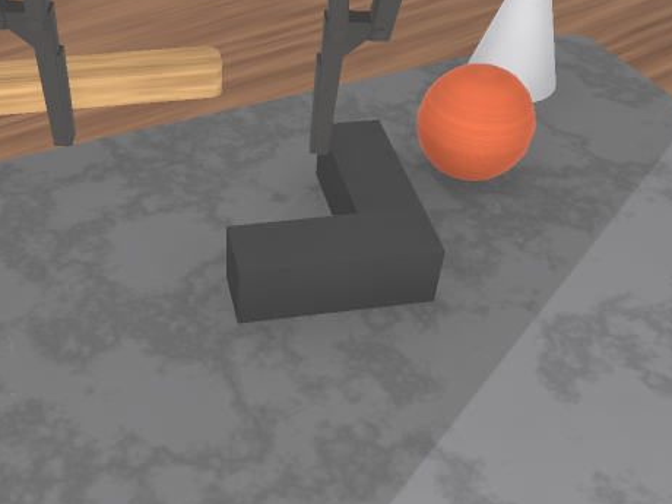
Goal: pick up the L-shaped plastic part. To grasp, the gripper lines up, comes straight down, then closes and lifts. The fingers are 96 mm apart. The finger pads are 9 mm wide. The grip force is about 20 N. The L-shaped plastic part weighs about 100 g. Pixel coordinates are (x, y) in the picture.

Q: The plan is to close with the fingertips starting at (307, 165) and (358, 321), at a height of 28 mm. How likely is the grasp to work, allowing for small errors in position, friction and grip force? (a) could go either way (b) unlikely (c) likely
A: a
